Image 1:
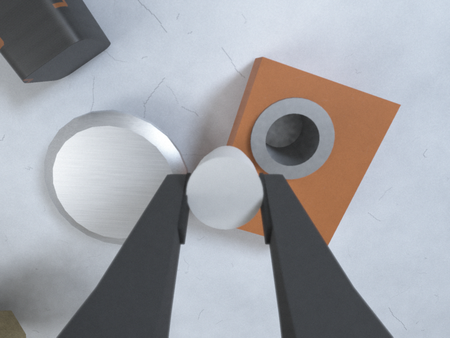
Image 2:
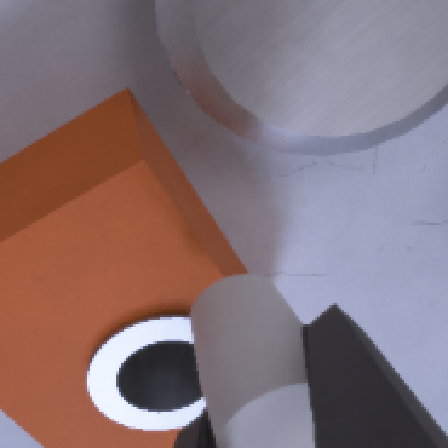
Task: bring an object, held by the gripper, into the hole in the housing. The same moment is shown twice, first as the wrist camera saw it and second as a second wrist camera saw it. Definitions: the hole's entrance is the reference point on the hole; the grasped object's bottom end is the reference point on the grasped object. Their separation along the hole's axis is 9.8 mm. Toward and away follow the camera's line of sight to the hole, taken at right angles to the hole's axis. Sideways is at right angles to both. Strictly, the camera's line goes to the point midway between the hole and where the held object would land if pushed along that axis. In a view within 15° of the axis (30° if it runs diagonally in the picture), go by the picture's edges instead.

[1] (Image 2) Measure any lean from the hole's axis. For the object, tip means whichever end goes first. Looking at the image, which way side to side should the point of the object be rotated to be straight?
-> Right
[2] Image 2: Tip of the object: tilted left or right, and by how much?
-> Left by 3°
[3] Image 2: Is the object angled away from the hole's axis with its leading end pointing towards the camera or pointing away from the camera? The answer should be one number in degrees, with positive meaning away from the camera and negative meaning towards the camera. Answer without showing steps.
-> -3
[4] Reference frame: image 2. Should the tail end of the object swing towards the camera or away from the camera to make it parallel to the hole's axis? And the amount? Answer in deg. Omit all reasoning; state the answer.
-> Towards, 3°
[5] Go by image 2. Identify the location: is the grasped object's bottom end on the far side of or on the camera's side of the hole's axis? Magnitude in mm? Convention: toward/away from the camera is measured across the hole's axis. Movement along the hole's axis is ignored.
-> Camera's side, 23.5 mm
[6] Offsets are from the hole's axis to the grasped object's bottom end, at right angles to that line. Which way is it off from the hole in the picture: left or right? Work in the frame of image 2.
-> Right
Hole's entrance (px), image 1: [292, 140]
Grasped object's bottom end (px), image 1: [226, 167]
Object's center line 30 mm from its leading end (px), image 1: [224, 193]
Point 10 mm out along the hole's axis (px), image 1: [297, 146]
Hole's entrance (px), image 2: [166, 377]
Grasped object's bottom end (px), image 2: [235, 310]
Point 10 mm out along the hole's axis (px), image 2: [173, 410]
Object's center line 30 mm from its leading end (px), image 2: [284, 428]
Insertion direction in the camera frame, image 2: [-0.22, -0.57, 0.79]
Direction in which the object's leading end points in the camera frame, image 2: [-0.29, -0.60, 0.75]
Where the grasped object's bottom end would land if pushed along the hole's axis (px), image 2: [225, 279]
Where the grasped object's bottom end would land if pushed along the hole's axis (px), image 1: [227, 160]
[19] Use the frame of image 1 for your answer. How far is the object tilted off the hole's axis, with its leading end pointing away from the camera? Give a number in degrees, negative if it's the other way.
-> 4
